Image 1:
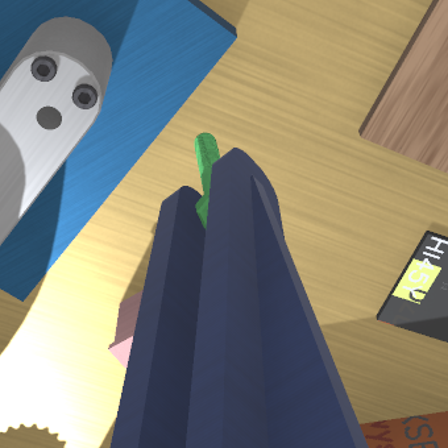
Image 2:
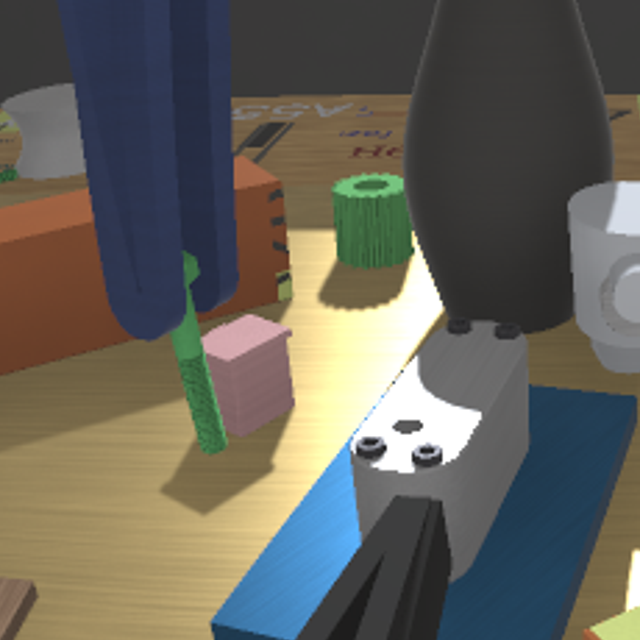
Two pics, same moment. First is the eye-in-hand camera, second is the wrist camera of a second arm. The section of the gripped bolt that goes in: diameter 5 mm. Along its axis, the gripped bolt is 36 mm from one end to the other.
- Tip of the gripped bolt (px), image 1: (205, 142)
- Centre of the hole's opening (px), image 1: (49, 118)
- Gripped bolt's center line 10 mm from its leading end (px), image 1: (208, 159)
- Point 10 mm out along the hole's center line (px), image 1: (41, 137)
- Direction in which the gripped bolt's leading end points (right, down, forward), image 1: [-0.08, -0.42, 0.90]
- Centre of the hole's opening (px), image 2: (407, 426)
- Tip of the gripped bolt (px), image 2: (214, 446)
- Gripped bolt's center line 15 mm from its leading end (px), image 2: (195, 374)
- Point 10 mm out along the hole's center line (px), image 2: (403, 375)
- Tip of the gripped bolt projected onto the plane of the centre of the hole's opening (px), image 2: (214, 448)
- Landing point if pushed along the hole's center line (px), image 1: (205, 141)

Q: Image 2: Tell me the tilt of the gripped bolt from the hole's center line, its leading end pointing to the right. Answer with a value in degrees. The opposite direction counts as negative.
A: +4

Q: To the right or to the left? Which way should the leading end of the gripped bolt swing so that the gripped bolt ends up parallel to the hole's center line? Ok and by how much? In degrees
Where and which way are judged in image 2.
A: 4 degrees left

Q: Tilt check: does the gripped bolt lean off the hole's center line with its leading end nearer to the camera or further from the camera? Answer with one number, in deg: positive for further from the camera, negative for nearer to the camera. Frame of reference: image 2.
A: +5

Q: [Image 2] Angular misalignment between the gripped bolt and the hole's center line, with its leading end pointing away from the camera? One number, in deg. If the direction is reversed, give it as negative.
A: +5

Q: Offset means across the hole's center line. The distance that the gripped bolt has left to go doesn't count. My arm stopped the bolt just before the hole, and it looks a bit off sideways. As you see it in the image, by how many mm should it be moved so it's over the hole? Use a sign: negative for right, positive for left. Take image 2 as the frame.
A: -34 mm

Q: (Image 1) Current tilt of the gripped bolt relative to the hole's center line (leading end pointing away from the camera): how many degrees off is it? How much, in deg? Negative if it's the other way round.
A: +5

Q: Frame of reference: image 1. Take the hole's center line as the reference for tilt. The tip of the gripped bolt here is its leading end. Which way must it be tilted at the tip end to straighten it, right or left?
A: right
